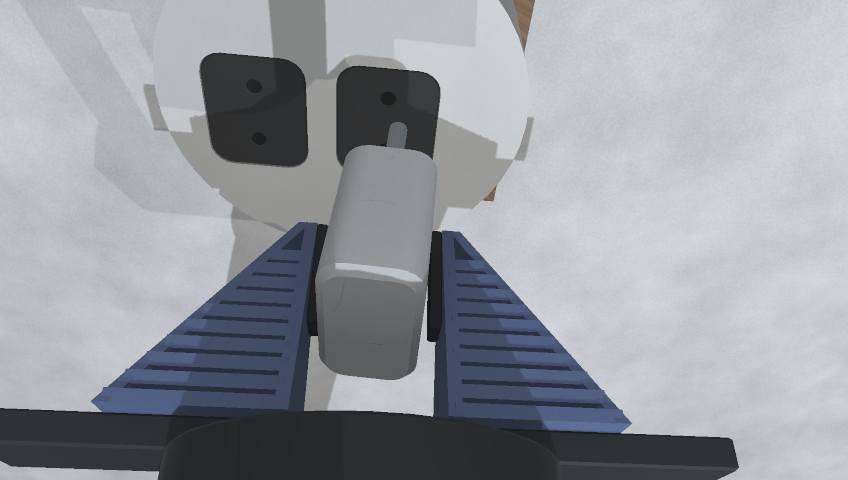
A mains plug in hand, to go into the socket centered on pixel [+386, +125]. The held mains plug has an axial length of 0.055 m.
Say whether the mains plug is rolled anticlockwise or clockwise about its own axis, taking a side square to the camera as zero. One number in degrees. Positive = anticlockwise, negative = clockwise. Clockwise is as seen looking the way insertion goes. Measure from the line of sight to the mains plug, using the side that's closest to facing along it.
4
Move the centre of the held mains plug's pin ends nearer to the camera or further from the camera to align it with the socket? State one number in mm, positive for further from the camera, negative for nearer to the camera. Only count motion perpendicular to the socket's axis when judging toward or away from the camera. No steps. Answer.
15.7
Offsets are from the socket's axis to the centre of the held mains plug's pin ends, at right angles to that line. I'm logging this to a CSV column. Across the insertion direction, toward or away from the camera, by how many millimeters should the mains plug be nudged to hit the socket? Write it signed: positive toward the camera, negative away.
-15.7
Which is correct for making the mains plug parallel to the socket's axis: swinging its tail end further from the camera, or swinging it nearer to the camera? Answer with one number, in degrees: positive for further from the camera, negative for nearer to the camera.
-4
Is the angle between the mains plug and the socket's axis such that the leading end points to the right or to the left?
right
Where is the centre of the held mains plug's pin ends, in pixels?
[396, 158]
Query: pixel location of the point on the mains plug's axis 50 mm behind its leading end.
[371, 311]
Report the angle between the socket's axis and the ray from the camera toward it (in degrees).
33 degrees
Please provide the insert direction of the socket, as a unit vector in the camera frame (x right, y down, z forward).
[0.02, -0.67, 0.74]
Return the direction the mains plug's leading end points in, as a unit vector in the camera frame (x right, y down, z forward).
[0.07, -0.71, 0.70]
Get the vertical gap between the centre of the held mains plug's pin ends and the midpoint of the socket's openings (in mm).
39.3 mm
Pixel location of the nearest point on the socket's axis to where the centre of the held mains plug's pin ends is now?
[376, 203]
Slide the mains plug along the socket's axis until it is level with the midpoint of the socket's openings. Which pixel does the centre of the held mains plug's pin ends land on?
[403, 83]
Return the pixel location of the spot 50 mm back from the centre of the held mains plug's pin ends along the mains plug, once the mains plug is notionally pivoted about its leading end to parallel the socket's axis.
[382, 301]
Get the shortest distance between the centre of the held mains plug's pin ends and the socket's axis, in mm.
16.2 mm
